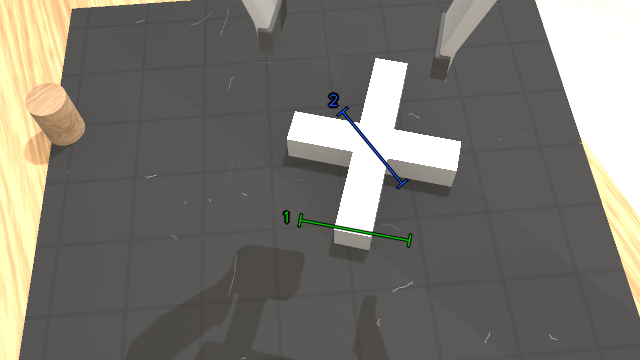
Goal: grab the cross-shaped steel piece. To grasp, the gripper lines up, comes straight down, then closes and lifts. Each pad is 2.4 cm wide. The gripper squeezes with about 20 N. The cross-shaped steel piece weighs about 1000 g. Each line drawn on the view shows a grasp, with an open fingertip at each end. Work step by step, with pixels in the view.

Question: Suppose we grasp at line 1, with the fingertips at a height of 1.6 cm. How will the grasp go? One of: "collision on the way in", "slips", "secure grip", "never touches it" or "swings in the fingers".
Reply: Open fingertips: (300, 220) and (409, 240)
Way in: clear.
The fingers overlap it by 0.6 cm from their tips.
Width at the pads: 2.3 cm
Once gripped, the pads press on it head-on.
Weight: about 1000 g
Center of mass: (372, 148), 6.6 cm horizontally from the middle of where it's gripped
That's more twist than the pads can resist.
Answer: swings in the fingers
